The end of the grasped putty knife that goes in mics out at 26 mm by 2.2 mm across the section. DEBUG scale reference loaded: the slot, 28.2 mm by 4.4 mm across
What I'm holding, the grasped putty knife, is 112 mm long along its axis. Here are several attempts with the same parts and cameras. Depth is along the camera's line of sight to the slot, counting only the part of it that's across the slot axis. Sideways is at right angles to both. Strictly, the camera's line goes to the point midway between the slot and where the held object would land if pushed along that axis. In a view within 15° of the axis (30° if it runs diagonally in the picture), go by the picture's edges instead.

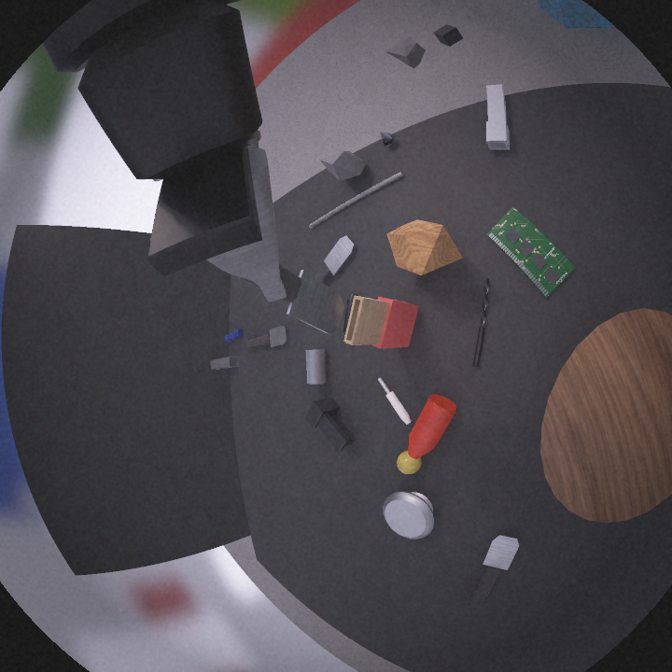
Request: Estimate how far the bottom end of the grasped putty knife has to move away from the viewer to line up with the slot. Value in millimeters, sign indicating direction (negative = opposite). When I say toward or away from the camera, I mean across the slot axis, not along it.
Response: -3.2
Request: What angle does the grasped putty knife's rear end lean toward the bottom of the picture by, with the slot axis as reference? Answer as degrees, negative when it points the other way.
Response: -17.7
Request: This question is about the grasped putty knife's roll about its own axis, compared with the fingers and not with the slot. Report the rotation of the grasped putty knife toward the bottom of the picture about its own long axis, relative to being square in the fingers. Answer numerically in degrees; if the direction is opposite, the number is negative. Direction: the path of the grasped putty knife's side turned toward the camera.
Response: 29.5
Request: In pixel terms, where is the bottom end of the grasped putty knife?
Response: [340, 318]

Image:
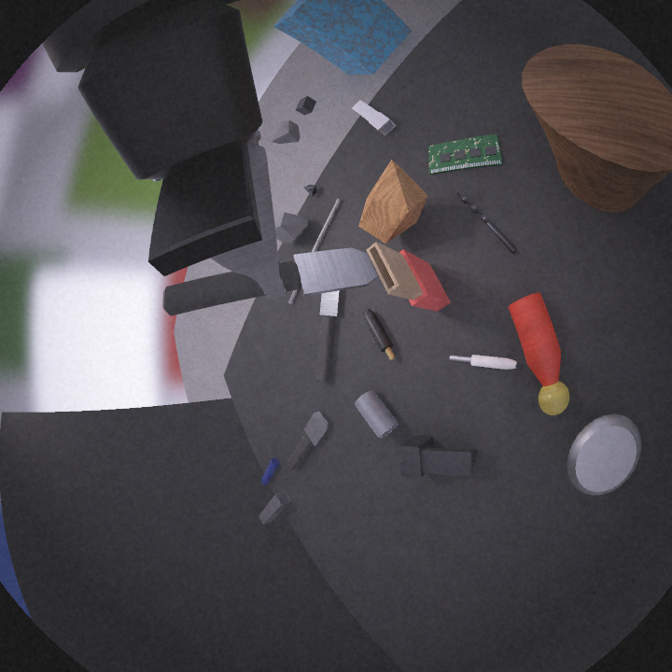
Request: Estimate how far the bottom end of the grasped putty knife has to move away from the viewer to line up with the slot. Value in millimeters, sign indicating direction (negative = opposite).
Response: -3.1
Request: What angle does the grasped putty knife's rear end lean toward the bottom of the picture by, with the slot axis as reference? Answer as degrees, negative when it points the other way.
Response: 23.3
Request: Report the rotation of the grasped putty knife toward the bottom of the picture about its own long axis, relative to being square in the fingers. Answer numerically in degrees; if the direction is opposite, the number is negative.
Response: -3.8
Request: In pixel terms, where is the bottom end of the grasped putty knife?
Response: [371, 264]

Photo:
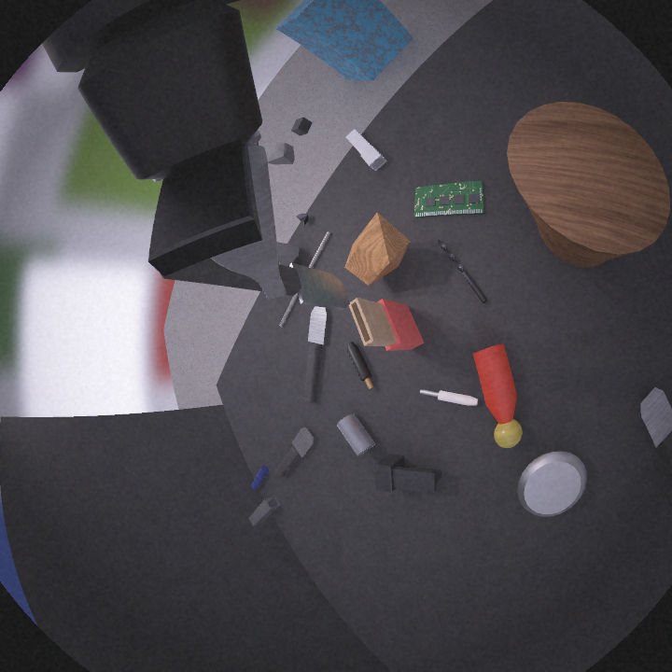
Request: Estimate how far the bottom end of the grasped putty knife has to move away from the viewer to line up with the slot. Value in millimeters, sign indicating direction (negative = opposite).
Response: -9.1
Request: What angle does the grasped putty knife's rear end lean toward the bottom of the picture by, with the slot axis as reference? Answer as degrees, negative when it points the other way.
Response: 0.0
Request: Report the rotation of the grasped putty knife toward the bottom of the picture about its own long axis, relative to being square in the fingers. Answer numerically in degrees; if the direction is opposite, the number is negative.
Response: -1.8
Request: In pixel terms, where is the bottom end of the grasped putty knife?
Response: [345, 293]

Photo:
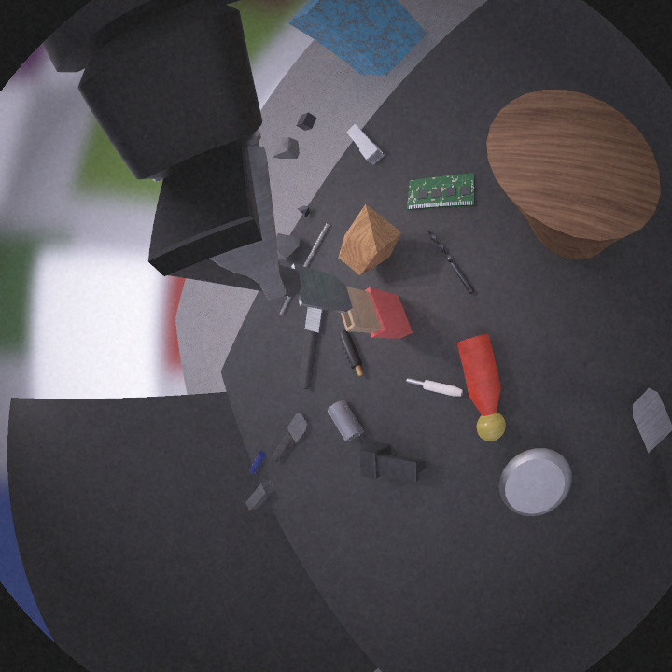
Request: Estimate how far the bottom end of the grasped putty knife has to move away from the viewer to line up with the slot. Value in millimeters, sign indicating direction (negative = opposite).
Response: 9.1
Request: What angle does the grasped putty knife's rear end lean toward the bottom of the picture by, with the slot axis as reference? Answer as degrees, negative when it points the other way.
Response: -2.2
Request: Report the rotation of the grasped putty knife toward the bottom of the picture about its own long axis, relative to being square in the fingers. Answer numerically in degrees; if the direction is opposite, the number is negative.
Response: 0.0
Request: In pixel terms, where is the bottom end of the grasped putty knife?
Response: [348, 296]

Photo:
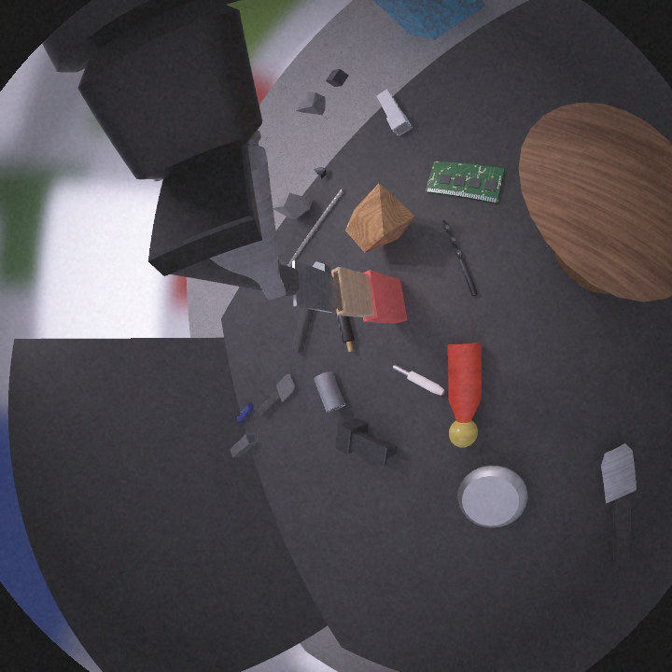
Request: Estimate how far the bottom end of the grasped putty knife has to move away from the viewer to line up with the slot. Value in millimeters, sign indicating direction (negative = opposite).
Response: 0.9
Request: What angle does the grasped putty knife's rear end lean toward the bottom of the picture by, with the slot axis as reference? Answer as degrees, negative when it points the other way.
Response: -4.3
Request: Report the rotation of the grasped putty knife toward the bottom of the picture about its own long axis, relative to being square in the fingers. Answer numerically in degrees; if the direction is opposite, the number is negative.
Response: 16.7
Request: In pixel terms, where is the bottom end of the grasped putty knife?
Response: [337, 294]

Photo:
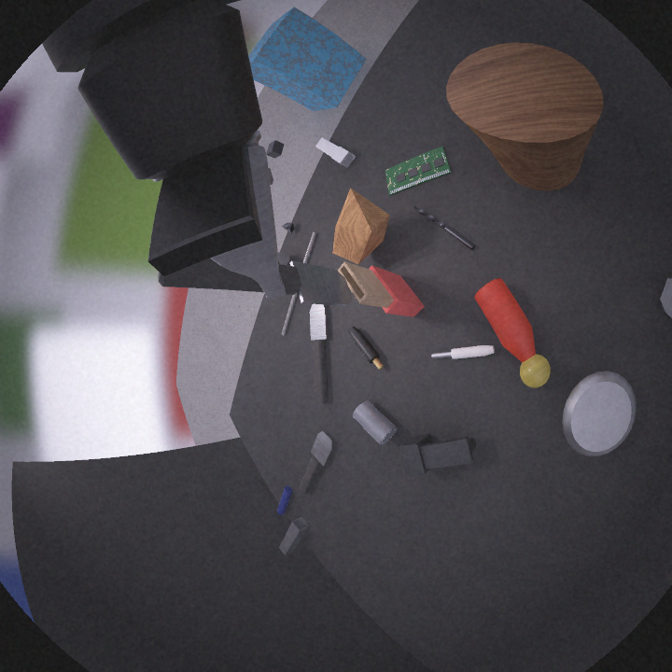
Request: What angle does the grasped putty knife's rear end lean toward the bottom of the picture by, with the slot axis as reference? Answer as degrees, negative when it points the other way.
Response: 1.7
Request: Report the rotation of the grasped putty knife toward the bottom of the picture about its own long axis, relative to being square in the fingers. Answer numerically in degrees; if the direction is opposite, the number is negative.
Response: 0.0
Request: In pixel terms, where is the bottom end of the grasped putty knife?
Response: [348, 288]

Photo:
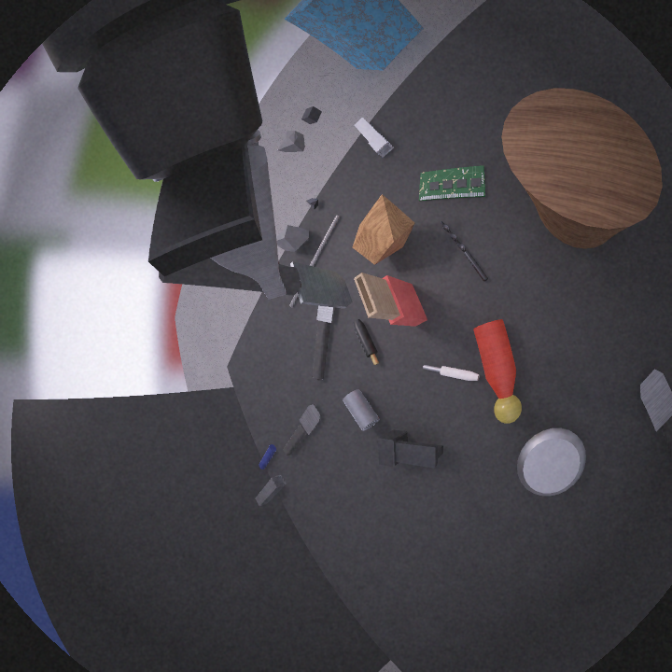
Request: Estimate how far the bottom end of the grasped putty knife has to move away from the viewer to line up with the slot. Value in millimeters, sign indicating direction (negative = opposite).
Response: 0.0
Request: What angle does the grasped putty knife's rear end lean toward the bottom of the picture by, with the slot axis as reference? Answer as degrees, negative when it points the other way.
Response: 0.0
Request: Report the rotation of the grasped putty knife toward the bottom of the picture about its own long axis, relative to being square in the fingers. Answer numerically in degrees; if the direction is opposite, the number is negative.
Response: 0.0
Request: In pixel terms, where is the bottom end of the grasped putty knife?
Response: [348, 291]

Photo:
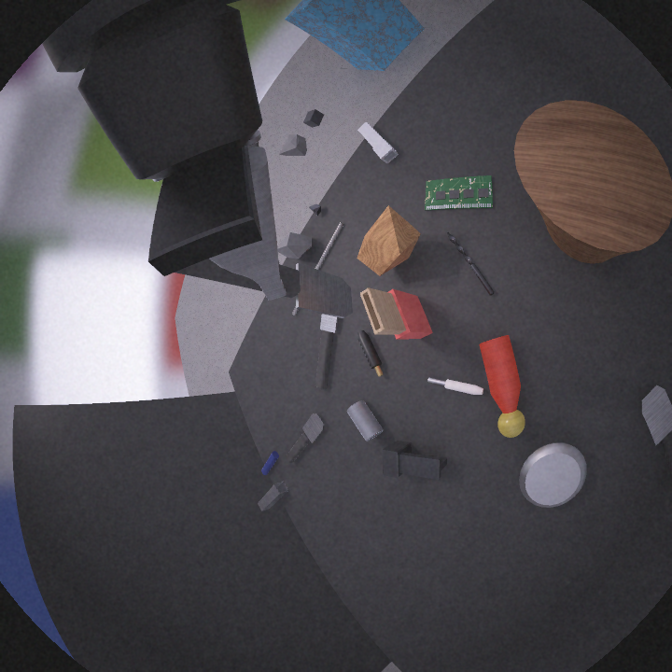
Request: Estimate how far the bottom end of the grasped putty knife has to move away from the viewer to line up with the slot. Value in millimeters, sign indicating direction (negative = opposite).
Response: -2.1
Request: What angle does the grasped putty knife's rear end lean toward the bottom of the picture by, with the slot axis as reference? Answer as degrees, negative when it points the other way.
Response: -5.7
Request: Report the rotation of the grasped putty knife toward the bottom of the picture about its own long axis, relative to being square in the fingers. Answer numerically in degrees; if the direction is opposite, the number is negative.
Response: 11.8
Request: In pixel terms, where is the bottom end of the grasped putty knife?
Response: [351, 300]
